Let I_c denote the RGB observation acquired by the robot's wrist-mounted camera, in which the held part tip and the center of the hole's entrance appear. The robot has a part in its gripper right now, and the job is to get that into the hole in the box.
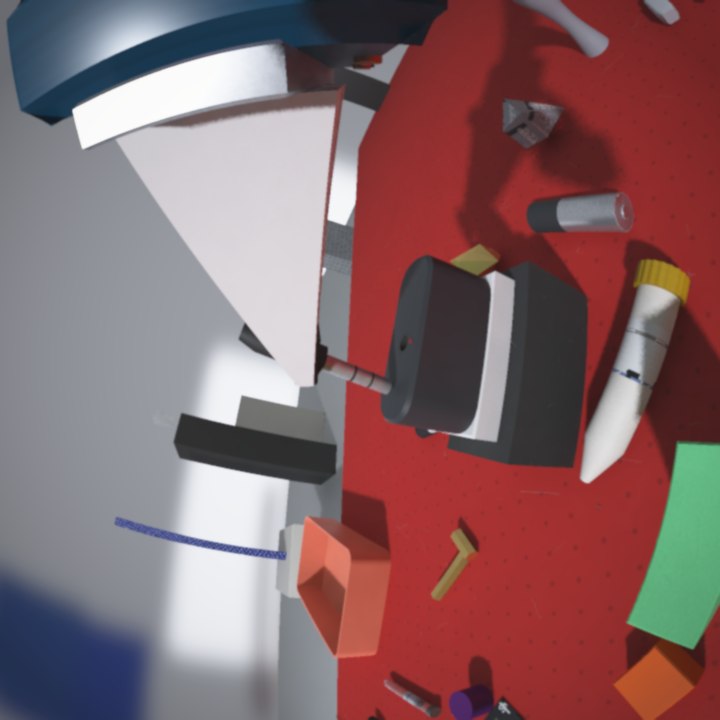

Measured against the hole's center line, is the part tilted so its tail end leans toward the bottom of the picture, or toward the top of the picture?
up
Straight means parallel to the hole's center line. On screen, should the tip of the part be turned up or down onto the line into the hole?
up
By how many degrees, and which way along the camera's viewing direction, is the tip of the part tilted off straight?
2° away from the camera
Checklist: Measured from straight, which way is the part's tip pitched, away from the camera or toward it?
The tip is pitched 2° away from the camera.
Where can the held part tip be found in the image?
(389, 387)
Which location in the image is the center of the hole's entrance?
(403, 343)
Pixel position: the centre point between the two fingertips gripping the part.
(308, 361)
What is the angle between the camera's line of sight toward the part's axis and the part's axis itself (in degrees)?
64°
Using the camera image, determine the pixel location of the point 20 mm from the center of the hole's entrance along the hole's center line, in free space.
(358, 330)
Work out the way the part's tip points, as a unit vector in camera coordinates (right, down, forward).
[0.88, 0.36, 0.33]
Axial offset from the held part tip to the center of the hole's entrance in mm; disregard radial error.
2 mm
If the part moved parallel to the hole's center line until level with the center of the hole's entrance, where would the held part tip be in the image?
(393, 388)
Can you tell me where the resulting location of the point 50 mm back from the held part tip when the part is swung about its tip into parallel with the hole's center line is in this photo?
(265, 359)
